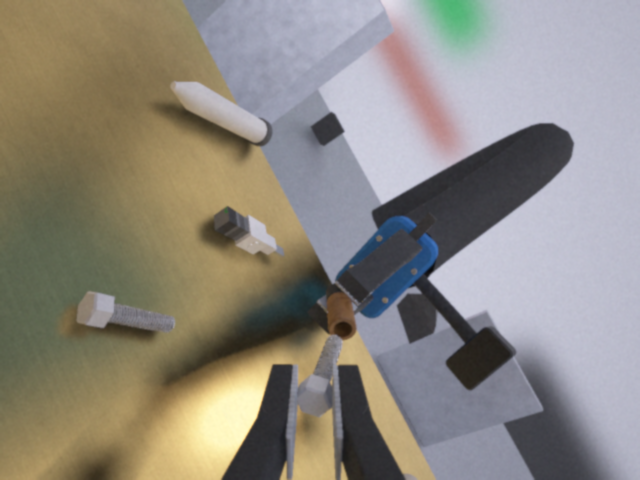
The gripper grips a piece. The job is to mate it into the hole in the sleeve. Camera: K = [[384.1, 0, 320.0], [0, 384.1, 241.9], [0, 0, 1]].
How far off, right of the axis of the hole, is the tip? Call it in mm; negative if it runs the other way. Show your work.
Tip at (334, 342), hole at (342, 329)
Gap along the axis ≈ 7.5 mm
Pushed straight in, it lands at (333, 332)
Its miss has a component of 9.5 px left
Scale that way ≈ 2.1 px/mm
Offset = 9.5 / 2.1 = 4.5 mm
=> -4.5
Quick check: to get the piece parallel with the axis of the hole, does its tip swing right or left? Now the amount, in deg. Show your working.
Tip at (334, 342)
30 mm back along its center line: (318, 386)
If it were straight, that would be at (339, 391)
The difference has a component of 20.5 px left
At about 2.58 px/mm, that's 20.5 / 2.58 = 7.9 mm
Its tail end leans asin(7.9 / 30) = 15° that way, so its tip points right
=> 15 degrees left
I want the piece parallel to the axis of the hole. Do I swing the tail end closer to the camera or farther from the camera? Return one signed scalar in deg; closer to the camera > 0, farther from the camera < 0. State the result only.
-5
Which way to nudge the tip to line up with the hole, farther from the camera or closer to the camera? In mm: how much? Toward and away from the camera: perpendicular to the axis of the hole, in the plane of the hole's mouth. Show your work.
Tip at (334, 342), hole at (342, 329)
Gap along the axis ≈ 7.5 mm
Pushed straight in, it lands at (333, 332)
Its miss has a component of 1.4 px farther from the camera
Scale that way ≈ 1.72 px/mm
Offset = 1.4 / 1.72 = 0.8 mm
=> 0.8 mm closer
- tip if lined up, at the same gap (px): (344, 339)
